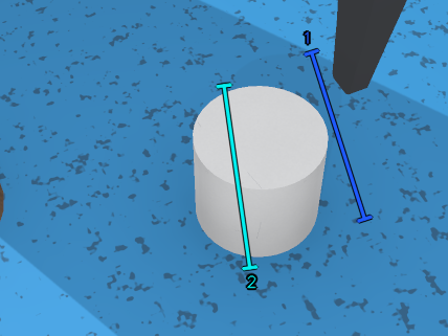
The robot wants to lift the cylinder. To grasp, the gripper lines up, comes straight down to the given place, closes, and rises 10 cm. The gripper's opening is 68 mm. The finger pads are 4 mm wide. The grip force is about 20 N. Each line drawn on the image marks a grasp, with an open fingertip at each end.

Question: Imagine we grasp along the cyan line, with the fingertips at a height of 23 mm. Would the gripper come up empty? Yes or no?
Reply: No
